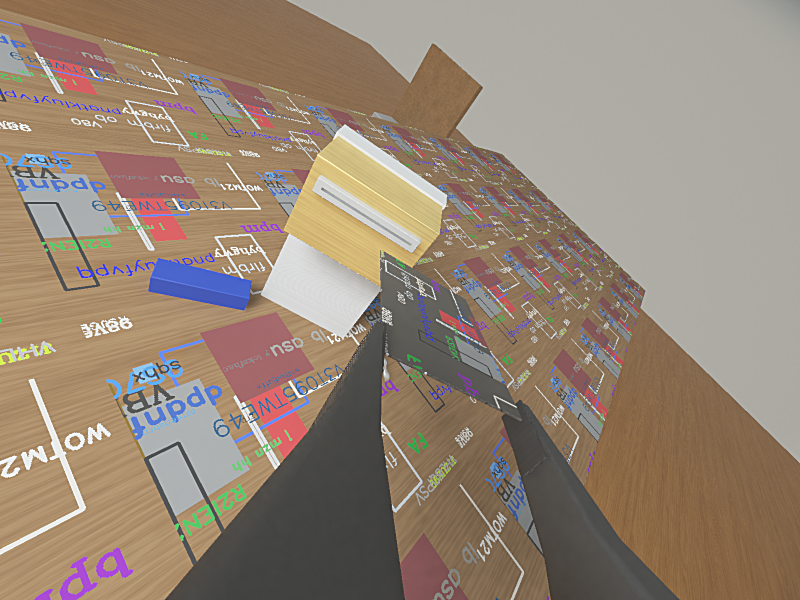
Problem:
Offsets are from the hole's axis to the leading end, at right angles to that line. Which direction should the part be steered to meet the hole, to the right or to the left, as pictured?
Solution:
It should be steered to the left.
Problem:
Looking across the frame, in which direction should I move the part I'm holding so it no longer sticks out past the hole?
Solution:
To the left.
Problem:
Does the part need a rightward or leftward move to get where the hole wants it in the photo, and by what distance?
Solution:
Leftward, 37 mm
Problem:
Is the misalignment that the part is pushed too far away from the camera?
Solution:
Yes
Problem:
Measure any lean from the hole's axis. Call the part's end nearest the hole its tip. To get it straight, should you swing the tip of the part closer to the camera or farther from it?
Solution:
closer
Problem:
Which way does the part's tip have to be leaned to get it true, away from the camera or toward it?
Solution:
Toward
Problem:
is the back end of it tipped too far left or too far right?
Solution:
right
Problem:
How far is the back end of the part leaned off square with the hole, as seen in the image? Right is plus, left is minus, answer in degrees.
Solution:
7.6°
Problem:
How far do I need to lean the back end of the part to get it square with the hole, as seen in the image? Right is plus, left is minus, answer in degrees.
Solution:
-7.6°
